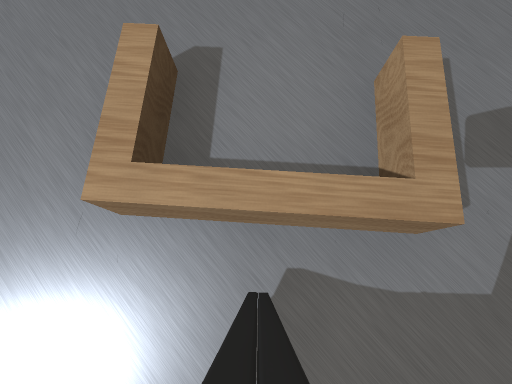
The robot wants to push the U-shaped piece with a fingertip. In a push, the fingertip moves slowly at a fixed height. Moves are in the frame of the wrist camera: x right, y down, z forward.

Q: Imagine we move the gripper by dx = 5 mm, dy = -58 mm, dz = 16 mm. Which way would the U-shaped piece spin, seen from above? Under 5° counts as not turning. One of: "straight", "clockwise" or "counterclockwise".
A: straight

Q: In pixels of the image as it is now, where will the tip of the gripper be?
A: (268, 160)

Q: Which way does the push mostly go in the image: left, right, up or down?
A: up

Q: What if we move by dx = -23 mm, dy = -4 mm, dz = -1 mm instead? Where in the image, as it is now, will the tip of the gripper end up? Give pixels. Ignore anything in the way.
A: (199, 293)

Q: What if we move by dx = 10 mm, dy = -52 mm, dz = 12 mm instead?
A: (279, 173)

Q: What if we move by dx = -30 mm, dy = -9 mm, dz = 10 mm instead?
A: (187, 270)
